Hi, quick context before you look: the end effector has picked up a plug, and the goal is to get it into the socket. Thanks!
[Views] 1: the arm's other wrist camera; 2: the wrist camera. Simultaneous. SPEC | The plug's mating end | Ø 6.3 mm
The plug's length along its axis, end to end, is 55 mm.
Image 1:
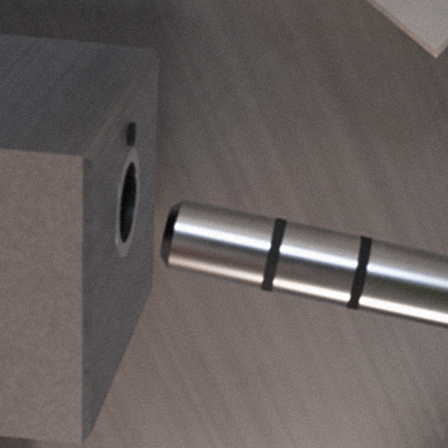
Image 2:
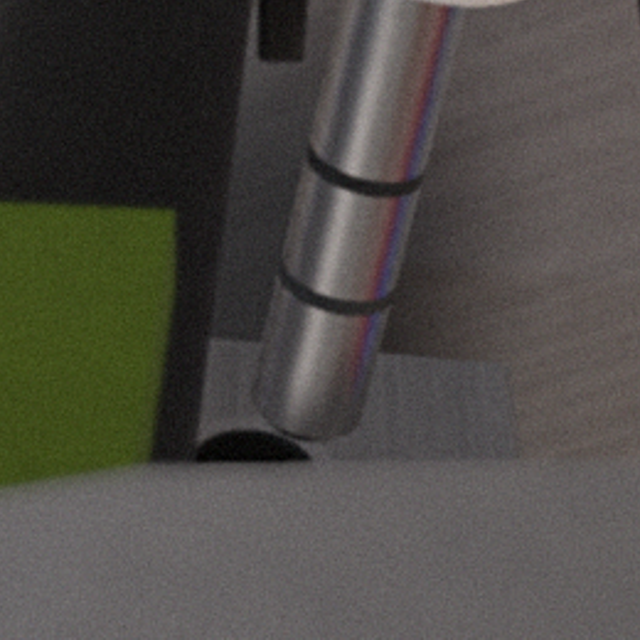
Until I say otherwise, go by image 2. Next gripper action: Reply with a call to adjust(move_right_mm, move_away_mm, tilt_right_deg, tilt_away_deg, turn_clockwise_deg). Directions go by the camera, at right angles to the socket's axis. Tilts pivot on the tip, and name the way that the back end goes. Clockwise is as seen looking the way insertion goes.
adjust(-2.5, -0.3, -7, -1, 0)
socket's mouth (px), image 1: [127, 202]
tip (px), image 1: [166, 231]
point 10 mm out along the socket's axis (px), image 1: [243, 213]
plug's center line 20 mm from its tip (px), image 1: [392, 280]
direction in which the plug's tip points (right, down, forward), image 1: [-0.98, -0.21, -0.03]
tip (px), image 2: [302, 418]
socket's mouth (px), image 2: [253, 465]
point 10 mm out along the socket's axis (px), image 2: [265, 315]
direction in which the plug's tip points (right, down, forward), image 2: [-0.15, 0.91, 0.38]
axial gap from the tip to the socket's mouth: 3.4 mm
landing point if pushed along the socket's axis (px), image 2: [298, 468]
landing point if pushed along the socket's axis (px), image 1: [127, 228]
